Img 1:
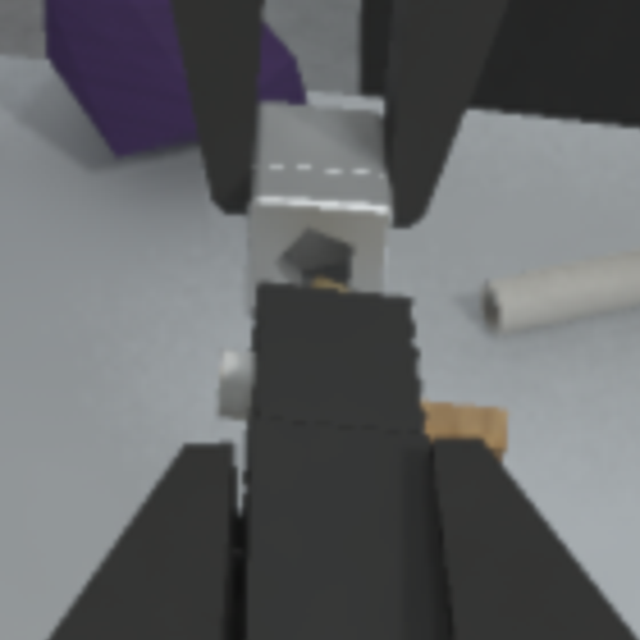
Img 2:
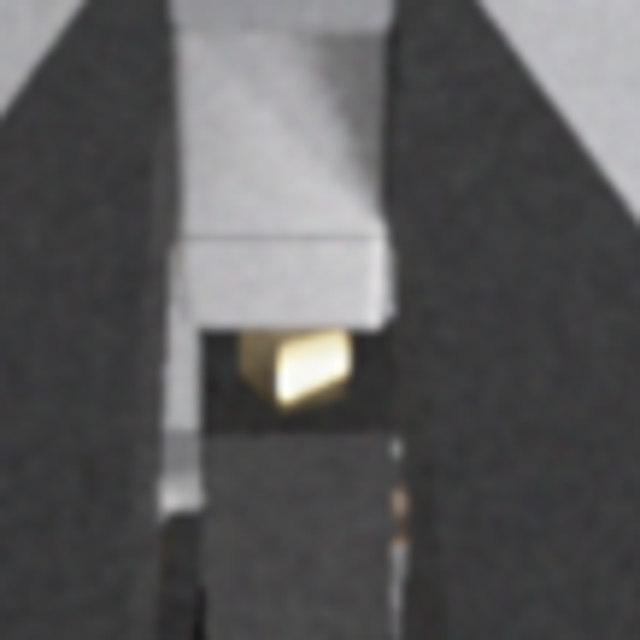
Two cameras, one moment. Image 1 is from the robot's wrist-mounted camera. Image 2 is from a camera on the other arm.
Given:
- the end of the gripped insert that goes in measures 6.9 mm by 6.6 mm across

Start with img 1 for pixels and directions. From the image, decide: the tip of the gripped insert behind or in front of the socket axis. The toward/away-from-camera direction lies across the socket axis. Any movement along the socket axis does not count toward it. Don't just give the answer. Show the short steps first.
Img 1: tip at (327, 311), socket at (317, 266)
Img 2: tip at (297, 305), socket at (281, 259)
Let g be the gap along the axis, d the offset away from img 1's camera, and s the offset to the right in img 1
s ≈ 0.8 mm
In img 1 it looks 3.9 mm out along the axis: 0.42 g + 0.91 d = 3.9
In img 2 it looks 2.9 mm out along the axis: 0.71 g - 0.7 d + 0.08 s = 2.9
Solving: g = 5.6 mm, d = 1.7 mm
Answer: behind
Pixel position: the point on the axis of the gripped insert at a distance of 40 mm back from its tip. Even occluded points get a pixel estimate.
(336, 555)
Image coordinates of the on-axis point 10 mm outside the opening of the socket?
(318, 315)
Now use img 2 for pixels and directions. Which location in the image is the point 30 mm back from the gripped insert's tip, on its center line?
(296, 595)
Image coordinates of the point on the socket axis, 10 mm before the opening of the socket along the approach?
(281, 368)
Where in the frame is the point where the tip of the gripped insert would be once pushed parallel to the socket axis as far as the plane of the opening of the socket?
(297, 241)
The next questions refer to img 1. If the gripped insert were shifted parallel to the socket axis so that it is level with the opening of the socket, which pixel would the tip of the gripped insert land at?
(326, 283)
